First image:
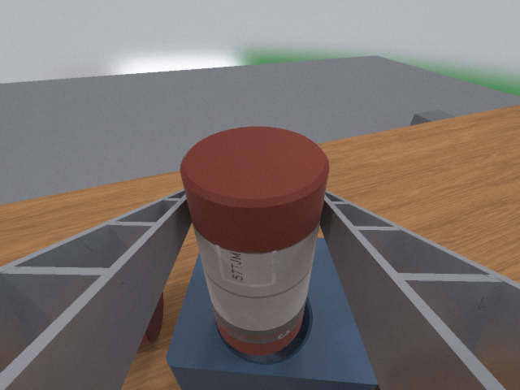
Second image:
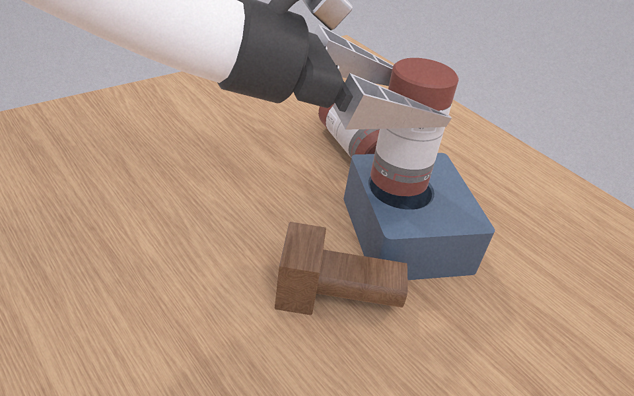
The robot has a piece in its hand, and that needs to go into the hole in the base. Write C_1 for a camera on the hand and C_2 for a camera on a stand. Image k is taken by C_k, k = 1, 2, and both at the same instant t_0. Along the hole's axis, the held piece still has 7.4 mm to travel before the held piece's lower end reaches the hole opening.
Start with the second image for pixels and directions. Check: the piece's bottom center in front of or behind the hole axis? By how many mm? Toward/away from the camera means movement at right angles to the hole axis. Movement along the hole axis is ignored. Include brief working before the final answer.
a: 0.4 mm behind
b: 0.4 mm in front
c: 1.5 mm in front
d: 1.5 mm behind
The second image: bottom at [398, 179], hole at [401, 187]
The first image: bottom at [259, 309], hole at [264, 310]
Let g be the gap along the axis, d the offset away from the second image's camera, and s the offset to the right in the second image
s ≈ -4.4 mm
In the second image it looks 6.8 mm out along the axis: 0.8 g + 0.6 d = 6.8
In the first image it looks -3.4 mm across the axis (right is positive): -0.89 d + 0.46 s = -3.4
Solving: g = 7.3 mm, d = 1.5 mm
So: d
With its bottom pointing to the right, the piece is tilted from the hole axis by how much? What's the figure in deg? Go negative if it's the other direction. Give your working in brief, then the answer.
Bottom at [398, 179]
50 mm back along its center line: [409, 138]
If it were straight, that would be at [410, 139]
The difference has a component of 1.0 px to the left
At about 1.05 px/mm, that's 1.0 / 1.05 = 1.0 mm
Its top leans asin(1.0 / 50) = 1° that way, so its bottom points to the right
So: 1
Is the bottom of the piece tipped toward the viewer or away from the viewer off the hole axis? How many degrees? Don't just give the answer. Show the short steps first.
Bottom at [398, 179]
50 mm back along its center line: [409, 138]
If it were straight, that would be at [410, 139]
The difference has a component of 0.8 px away from the viewer
At about 0.55 px/mm, that's 0.8 / 0.55 = 1.5 mm
Its top leans asin(1.5 / 50) = 2° that way, so its bottom points toward the viewer
So: toward, 2 deg
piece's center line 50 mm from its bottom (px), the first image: [257, 263]
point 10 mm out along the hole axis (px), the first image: [264, 303]
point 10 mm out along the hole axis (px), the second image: [403, 179]
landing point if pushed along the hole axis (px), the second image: [397, 185]
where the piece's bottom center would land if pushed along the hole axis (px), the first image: [259, 314]
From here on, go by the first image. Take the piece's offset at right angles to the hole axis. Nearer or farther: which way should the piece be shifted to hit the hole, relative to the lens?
Farther
